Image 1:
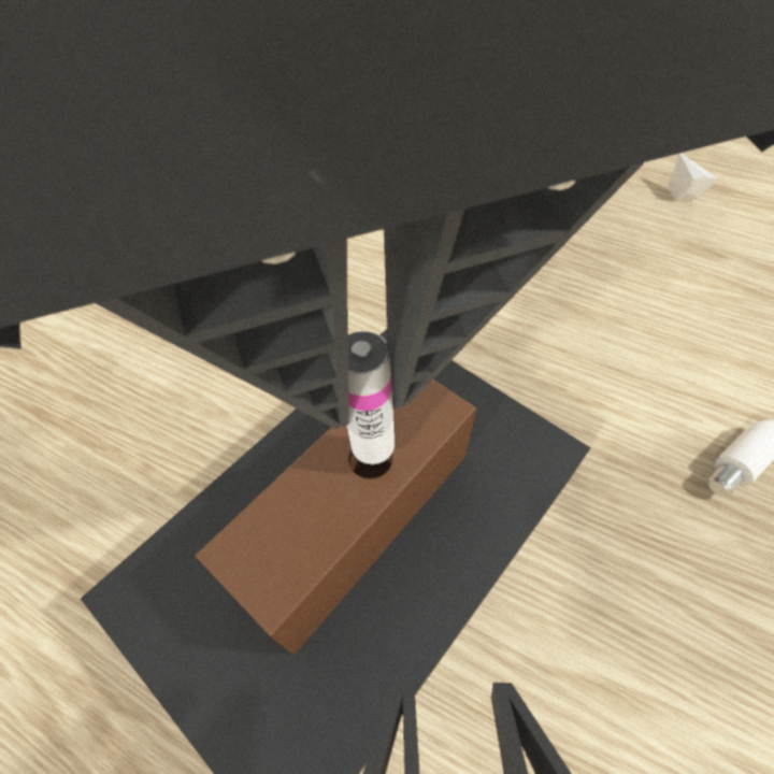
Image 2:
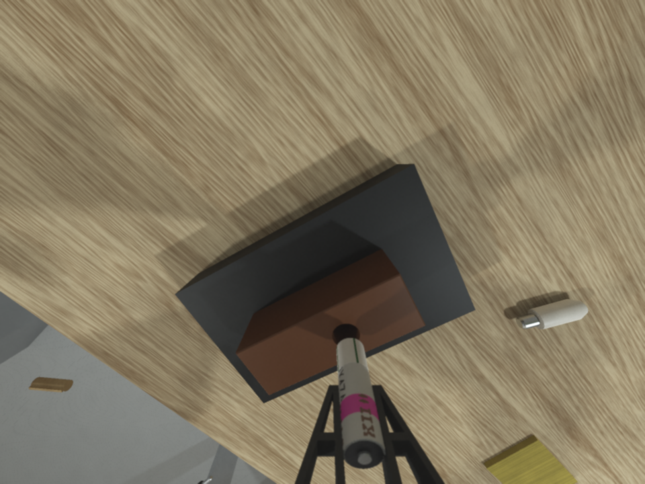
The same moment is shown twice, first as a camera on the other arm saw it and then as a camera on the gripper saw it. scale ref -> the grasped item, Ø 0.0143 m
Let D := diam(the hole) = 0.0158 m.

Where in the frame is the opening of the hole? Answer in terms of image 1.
[370, 458]
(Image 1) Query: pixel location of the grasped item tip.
[372, 444]
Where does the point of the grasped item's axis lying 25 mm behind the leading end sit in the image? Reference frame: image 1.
[368, 404]
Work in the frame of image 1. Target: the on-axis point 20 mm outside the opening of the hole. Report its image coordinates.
[367, 429]
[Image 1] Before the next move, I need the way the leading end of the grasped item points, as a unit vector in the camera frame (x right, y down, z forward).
[0.03, 0.56, 0.83]
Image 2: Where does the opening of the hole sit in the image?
[346, 335]
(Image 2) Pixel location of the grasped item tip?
[350, 348]
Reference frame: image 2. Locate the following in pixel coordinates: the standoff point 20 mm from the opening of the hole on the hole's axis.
[350, 362]
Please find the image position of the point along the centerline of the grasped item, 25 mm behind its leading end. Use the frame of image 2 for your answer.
[355, 390]
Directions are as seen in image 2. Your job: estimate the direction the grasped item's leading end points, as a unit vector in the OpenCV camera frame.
[0.01, -0.30, 0.96]
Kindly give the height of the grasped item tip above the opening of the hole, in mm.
10.1 mm
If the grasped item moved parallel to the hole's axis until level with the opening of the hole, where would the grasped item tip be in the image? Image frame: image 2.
[348, 336]
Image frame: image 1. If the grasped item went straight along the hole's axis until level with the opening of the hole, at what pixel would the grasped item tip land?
[374, 458]
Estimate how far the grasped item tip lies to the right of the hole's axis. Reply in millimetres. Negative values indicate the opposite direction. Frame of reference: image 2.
1.1
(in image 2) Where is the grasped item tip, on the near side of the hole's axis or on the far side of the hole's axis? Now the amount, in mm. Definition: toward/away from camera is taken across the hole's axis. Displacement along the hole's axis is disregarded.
Far side, 0.6 mm
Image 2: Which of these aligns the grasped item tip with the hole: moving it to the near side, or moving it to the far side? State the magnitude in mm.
Near side, 0.6 mm
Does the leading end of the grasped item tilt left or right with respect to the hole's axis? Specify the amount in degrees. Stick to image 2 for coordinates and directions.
Right, 1°
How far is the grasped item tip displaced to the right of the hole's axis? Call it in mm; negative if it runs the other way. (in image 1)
1.2
